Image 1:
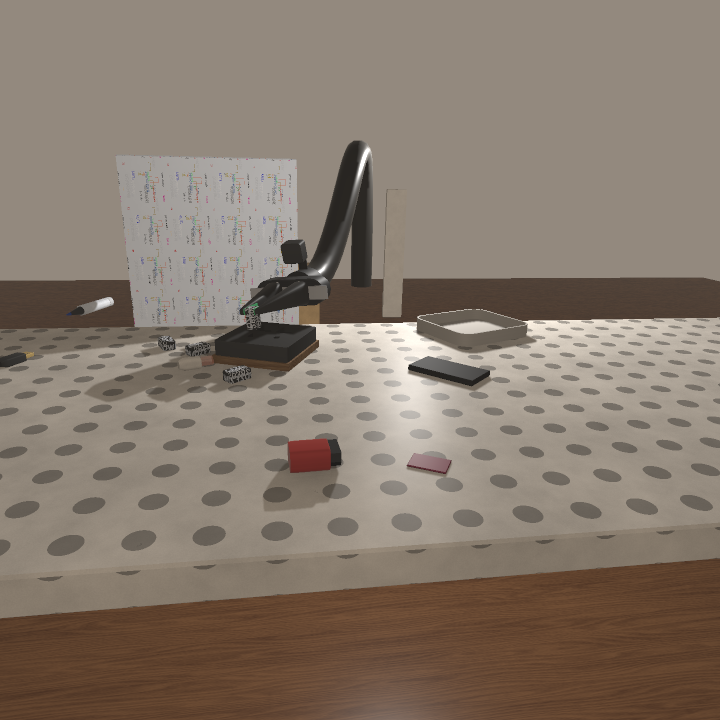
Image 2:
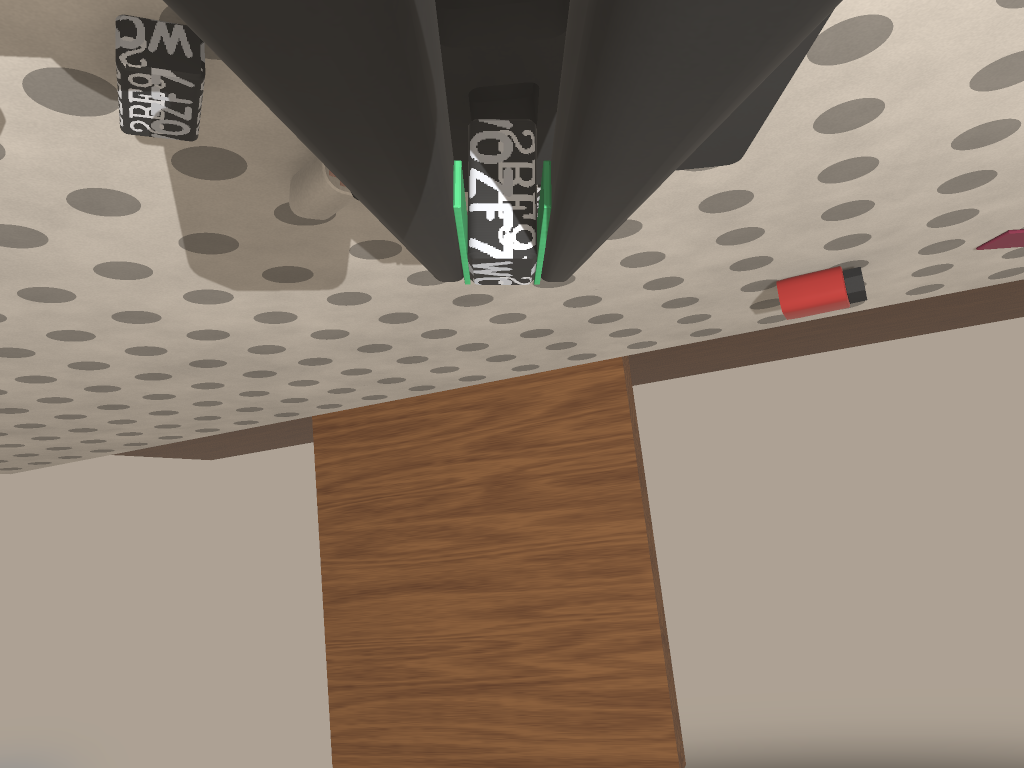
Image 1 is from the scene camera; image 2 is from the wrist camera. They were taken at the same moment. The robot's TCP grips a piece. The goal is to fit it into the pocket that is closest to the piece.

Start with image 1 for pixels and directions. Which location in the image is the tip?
(254, 328)
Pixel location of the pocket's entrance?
(254, 335)
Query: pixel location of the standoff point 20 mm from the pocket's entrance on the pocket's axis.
(254, 319)
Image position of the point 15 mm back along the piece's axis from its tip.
(253, 317)
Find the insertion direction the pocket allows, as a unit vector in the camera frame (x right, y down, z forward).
[-0.02, 0.95, 0.31]
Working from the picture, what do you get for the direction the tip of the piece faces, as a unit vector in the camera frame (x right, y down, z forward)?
[0.08, 0.96, 0.28]
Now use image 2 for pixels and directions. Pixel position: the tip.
(502, 139)
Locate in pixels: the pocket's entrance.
(504, 110)
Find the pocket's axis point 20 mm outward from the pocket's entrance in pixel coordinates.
(514, 200)
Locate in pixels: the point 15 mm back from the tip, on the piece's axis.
(502, 209)
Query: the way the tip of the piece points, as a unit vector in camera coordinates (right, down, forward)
[0.00, -0.98, 0.19]
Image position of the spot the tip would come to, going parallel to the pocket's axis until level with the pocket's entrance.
(498, 103)
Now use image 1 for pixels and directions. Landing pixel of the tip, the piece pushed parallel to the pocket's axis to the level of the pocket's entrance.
(254, 334)
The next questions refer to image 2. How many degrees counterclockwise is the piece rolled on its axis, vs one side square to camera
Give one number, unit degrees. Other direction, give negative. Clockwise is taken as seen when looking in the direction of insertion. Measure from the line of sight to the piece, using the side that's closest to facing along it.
0
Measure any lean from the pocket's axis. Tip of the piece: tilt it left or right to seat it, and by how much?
Left by 6°
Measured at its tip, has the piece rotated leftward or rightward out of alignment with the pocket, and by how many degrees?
Rightward, 6°
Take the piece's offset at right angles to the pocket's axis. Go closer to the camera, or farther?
Farther.
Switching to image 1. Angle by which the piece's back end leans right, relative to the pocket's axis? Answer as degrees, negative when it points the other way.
-5
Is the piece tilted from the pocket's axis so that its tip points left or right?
Right
